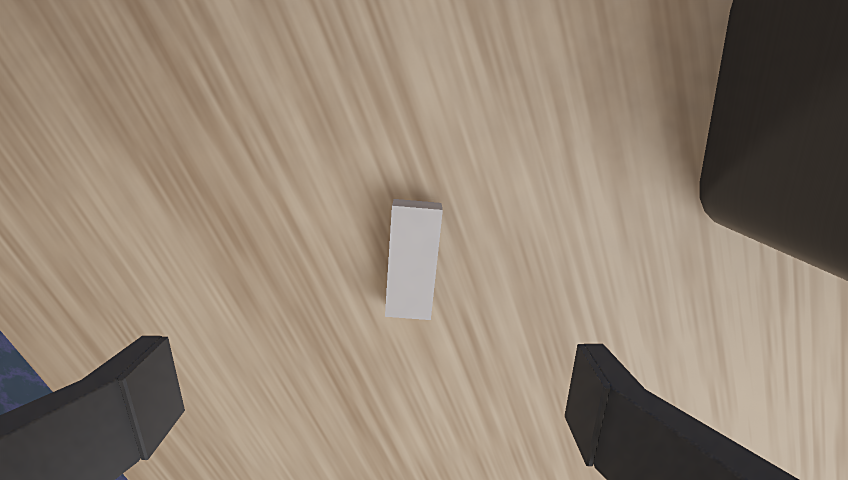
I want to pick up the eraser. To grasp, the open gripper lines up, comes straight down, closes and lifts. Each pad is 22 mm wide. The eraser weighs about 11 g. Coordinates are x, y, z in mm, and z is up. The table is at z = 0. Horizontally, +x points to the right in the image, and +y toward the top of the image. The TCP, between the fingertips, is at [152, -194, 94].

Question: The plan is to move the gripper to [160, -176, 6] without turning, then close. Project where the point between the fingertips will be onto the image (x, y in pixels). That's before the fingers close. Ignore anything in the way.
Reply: [414, 207]

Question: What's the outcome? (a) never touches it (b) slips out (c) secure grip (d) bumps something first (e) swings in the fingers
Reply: c
